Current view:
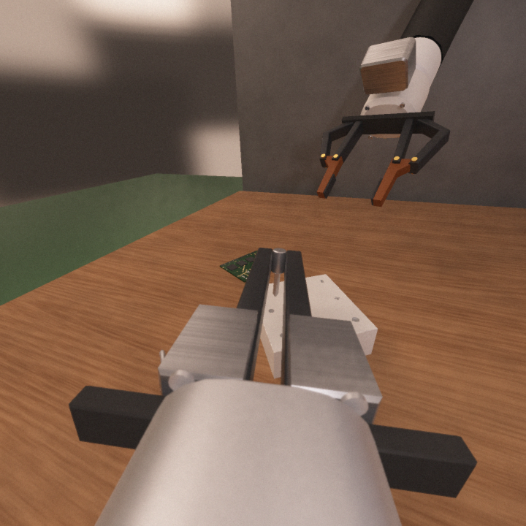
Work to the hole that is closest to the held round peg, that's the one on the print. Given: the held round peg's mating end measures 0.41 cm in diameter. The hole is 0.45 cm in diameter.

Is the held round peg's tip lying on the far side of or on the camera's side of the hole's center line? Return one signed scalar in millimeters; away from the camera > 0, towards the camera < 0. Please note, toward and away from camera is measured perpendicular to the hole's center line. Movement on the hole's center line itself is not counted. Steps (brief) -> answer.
Leading end at (275, 296), hole at (271, 310)
Gap along the axis ≈ 15.5 mm
Pushed straight in, it lands at (275, 313)
Its miss has a component of 2.6 px towards the camera
Scale that way ≈ 0.89 px/mm
Offset = 2.6 / 0.89 = 2.9 mm
=> -2.9

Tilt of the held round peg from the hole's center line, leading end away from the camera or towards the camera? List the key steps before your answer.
If it were straight, the held round peg would be seen about 53° from end-on
It's seen about 61° from end-on
Its tail end leans 61 - 53 = 8° away from the camera, so its leading end points towards the camera
=> Towards

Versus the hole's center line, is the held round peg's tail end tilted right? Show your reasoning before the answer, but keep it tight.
Leading end at (275, 296)
30 mm back along its center line: (279, 256)
If it were straight, that would be at (275, 258)
The difference has a component of 4.2 px right
At about 1.54 px/mm, that's 4.2 / 1.54 = 2.7 mm
Its tail end leans asin(2.7 / 30) = 5° that way, so its leading end points left
=> Yes

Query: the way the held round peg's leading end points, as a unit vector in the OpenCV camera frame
[-0.07, 0.93, 0.36]

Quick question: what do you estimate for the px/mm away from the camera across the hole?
0.9

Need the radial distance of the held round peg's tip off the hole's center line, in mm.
4.1 mm

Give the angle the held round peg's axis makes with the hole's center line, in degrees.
9 degrees
